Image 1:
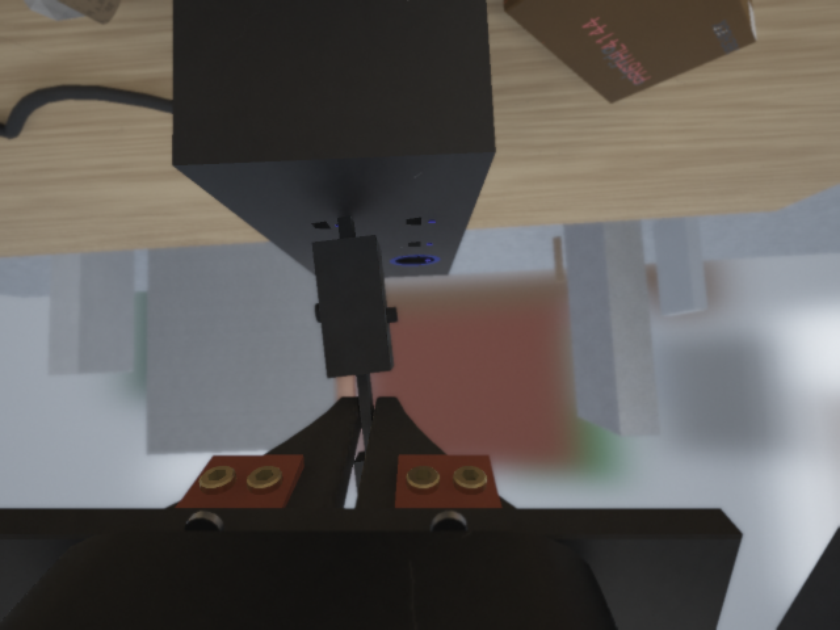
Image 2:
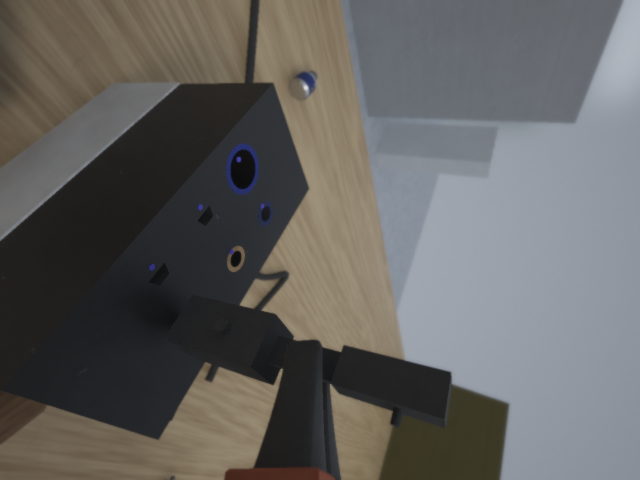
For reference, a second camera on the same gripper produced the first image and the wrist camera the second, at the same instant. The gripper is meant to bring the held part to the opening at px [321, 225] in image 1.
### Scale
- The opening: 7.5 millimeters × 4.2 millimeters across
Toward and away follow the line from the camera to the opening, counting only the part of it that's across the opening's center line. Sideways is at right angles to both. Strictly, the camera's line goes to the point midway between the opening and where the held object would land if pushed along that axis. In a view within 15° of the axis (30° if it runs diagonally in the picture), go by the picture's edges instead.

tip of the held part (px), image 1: (345, 219)
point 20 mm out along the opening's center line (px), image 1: (323, 298)
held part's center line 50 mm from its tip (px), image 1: (367, 415)
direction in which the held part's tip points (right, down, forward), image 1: [-0.12, -0.99, 0.04]
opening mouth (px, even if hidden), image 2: (200, 313)
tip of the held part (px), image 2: (178, 322)
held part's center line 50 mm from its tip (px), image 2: (308, 359)
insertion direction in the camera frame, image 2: [-0.89, -0.18, 0.42]
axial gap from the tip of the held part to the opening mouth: 0.8 mm
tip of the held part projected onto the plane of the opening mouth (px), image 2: (176, 321)
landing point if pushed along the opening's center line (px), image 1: (345, 216)

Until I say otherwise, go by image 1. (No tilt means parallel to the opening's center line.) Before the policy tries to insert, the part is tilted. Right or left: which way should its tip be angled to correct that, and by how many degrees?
Right, 5 degrees

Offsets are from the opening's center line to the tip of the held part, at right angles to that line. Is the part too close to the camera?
Yes.

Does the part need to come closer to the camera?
No.

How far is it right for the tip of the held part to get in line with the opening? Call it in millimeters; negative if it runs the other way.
-6.3

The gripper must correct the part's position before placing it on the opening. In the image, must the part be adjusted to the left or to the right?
To the left

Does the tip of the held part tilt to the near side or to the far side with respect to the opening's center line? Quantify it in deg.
near side, 2 deg

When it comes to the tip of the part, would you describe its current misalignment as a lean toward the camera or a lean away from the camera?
Toward
